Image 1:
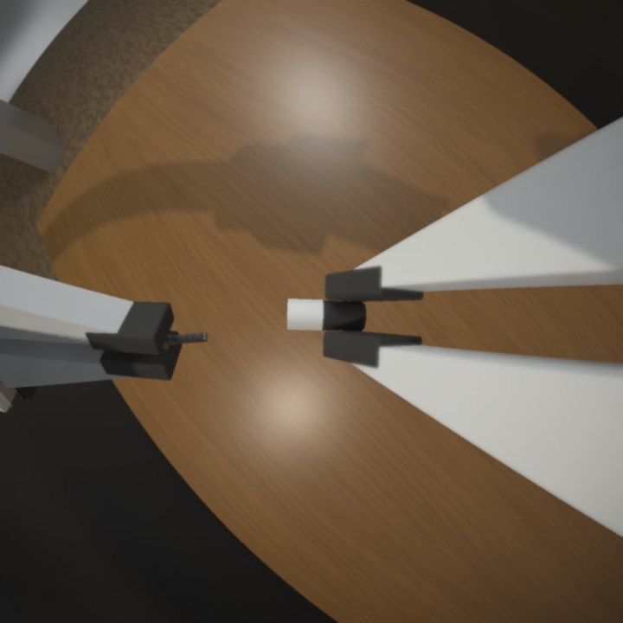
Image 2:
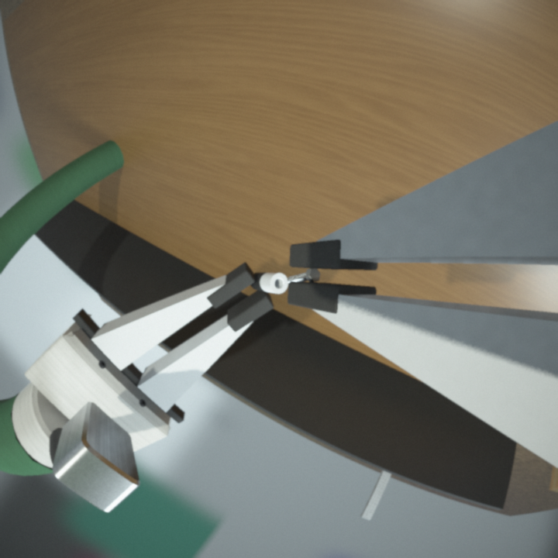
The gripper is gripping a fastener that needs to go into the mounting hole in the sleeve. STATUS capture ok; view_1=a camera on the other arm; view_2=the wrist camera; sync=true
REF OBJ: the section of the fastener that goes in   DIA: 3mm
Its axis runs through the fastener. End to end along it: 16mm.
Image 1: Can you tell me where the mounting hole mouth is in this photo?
(287, 314)
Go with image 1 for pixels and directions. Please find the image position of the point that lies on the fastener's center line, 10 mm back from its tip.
(177, 339)
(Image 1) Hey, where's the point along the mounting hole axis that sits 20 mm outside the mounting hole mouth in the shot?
(224, 312)
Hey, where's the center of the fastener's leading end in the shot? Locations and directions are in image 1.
(206, 337)
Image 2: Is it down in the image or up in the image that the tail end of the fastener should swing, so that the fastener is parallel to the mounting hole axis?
down
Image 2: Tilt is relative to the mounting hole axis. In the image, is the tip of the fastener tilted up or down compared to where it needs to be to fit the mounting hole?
down
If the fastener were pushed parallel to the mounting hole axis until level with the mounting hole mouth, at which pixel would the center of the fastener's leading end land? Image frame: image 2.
(261, 278)
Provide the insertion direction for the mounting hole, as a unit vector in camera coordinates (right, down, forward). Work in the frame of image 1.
[1.00, 0.03, 0.05]
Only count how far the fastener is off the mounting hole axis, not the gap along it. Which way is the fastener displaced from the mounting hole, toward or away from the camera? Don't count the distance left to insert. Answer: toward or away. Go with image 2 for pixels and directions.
toward
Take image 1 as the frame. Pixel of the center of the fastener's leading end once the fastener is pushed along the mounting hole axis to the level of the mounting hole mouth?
(286, 340)
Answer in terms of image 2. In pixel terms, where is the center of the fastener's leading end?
(290, 280)
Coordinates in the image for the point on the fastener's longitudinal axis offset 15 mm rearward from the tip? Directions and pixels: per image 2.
(313, 274)
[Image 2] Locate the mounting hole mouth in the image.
(279, 283)
